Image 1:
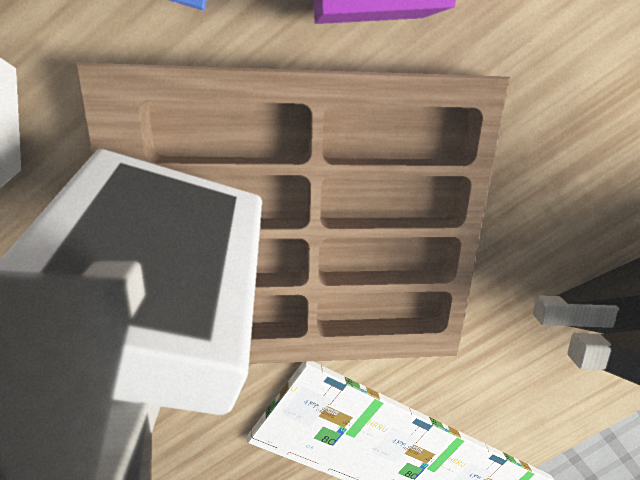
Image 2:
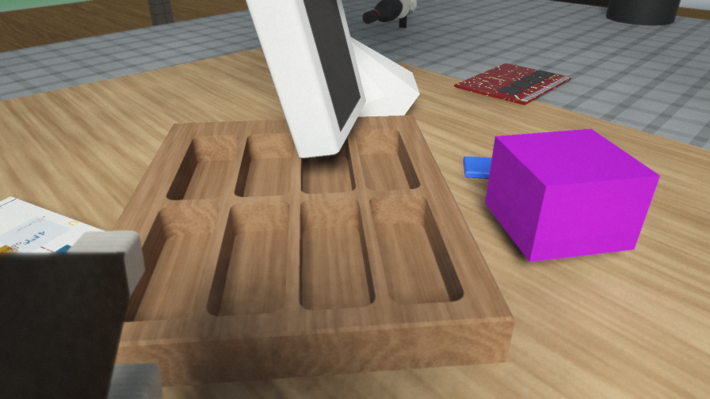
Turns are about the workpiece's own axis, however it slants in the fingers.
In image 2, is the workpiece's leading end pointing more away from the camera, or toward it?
away

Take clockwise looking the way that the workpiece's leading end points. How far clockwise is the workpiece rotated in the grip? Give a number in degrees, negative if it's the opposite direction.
18.8

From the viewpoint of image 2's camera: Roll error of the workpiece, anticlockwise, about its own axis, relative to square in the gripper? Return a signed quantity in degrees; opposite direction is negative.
-18.8
